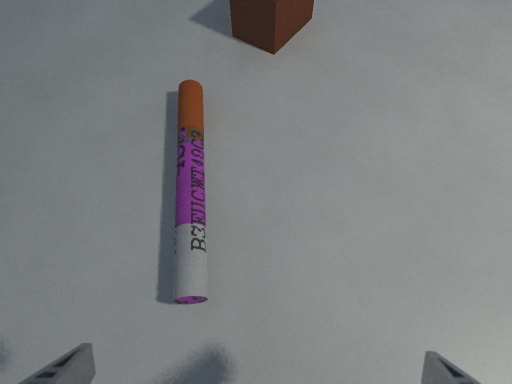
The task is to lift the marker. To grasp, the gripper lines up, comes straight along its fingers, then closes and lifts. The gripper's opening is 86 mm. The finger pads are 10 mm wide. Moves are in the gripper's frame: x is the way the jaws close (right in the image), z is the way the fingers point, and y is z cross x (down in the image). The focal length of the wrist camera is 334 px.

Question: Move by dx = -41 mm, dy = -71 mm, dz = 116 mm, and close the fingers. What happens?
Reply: The fingers miss it, and close on air.

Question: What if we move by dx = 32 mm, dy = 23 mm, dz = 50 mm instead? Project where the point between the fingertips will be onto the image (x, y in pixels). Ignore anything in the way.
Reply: [334, 320]

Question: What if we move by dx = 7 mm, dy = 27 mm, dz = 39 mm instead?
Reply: [276, 346]

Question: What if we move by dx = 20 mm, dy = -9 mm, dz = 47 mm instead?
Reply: [311, 253]
